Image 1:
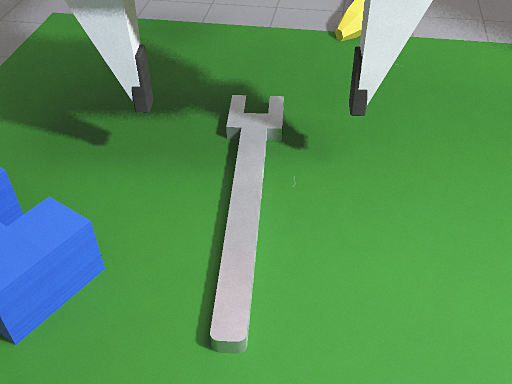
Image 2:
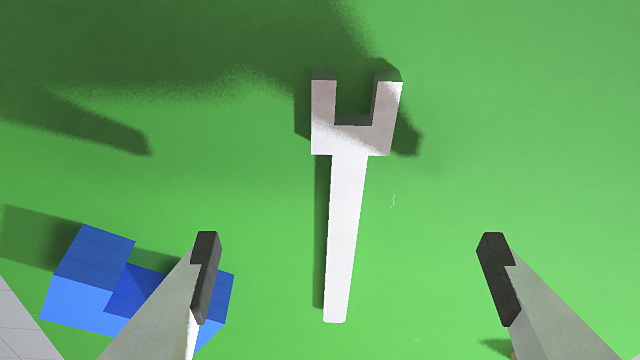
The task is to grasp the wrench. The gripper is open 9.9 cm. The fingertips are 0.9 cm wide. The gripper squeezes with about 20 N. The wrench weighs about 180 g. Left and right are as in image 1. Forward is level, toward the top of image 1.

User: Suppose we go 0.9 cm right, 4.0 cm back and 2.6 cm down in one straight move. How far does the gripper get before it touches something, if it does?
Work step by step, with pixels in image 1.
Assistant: Path of the gripper's tip: (249, 107) to (269, 199)
Height above the table: 3.5 cm to 1.0 cm
Nothing is in the way.
Answer: All the way
